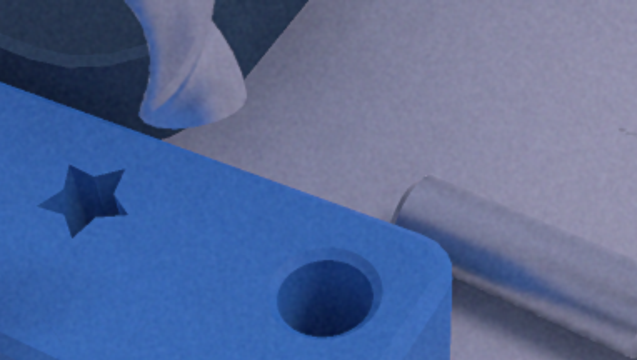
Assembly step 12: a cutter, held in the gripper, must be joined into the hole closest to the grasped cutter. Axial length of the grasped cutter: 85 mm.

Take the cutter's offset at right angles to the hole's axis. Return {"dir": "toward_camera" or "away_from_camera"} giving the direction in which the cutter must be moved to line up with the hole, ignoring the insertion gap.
{"dir": "toward_camera"}
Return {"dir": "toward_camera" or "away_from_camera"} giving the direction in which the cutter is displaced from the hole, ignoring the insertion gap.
{"dir": "away_from_camera"}
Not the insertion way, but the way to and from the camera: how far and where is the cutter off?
3.0 mm too far from the camera
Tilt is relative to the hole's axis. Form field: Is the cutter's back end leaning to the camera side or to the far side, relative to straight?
The back end leans 15° to the camera side.
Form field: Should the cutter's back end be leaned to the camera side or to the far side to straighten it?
The back end should be leaned 15° to the far side.
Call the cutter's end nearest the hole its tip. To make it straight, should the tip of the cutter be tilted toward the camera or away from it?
The tip should be tilted 15° toward the camera.
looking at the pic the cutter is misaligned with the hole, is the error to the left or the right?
to the left
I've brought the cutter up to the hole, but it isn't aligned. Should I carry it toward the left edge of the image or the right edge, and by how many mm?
The right edge, 12.0 mm
